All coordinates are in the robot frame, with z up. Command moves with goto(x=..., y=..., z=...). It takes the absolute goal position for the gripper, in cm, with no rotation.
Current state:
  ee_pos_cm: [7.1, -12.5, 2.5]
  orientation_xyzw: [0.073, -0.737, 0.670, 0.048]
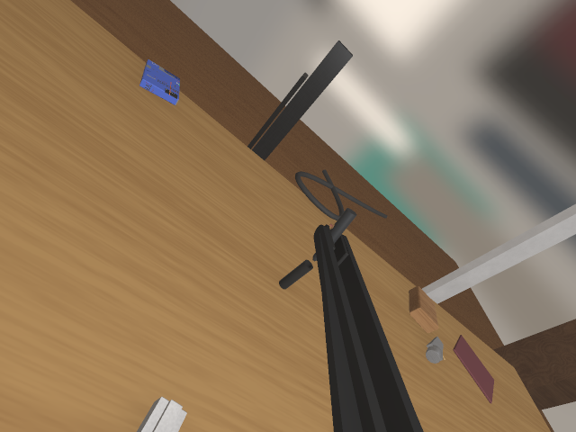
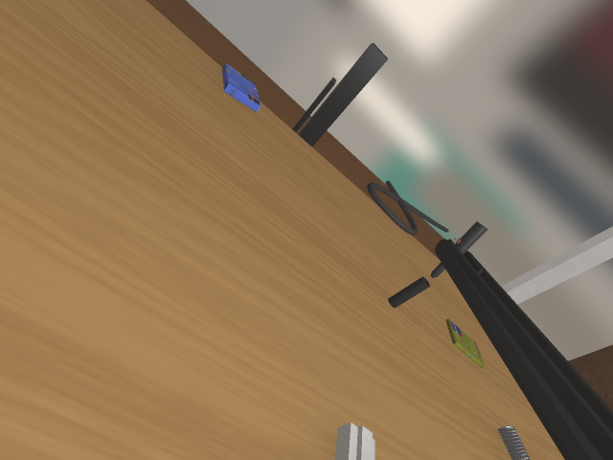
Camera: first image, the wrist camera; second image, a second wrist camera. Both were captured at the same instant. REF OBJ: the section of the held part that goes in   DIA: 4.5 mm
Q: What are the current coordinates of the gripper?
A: [7.1, -12.5, 2.5]
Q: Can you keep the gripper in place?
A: goto(x=7.1, y=-12.5, z=2.5)
